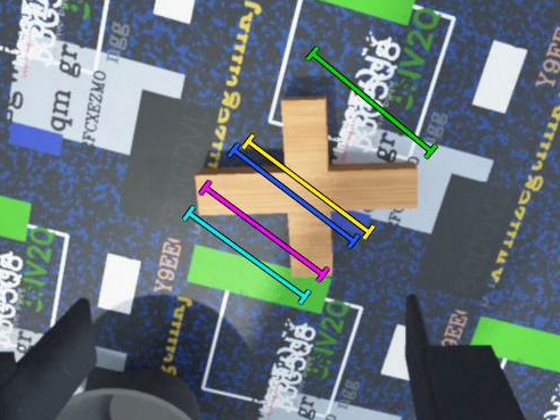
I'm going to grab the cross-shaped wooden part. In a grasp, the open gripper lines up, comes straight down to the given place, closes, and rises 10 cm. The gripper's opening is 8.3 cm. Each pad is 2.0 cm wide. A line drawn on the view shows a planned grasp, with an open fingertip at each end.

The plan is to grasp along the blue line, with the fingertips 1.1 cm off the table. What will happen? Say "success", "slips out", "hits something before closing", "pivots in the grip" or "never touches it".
success
